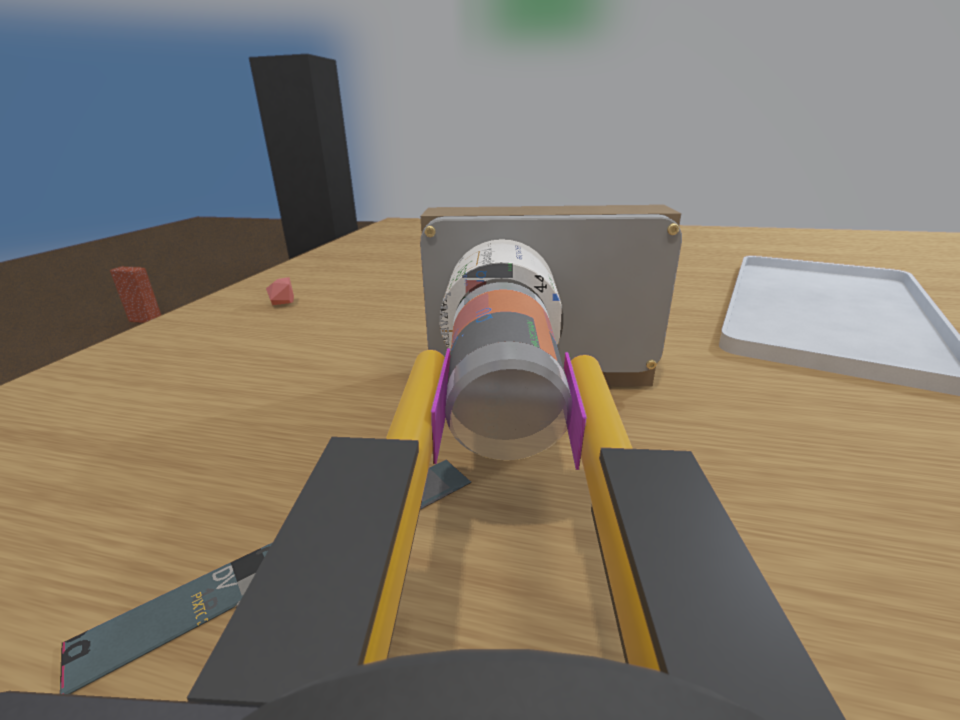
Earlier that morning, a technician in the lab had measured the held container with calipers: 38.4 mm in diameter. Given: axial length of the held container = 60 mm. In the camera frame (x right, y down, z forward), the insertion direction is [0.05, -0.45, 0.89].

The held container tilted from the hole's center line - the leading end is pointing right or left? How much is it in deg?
3° left
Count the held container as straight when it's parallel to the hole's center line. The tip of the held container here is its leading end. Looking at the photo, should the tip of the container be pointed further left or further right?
It should be pointed further right.
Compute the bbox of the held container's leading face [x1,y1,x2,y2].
[458, 285, 543, 360]
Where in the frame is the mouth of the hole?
[501, 323]
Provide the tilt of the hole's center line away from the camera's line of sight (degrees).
22
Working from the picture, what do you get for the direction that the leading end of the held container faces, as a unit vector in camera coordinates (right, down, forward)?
[0.00, -0.53, 0.85]
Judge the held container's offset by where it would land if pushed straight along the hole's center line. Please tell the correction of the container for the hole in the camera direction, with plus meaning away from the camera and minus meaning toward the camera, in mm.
+3.0 mm
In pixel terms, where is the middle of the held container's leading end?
[500, 324]
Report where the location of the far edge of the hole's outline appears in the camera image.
[500, 365]
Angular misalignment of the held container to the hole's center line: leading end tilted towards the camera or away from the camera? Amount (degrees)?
5° towards
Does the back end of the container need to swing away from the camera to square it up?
No
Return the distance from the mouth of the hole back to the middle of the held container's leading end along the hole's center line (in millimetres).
8.5
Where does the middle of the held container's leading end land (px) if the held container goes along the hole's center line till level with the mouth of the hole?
[501, 317]
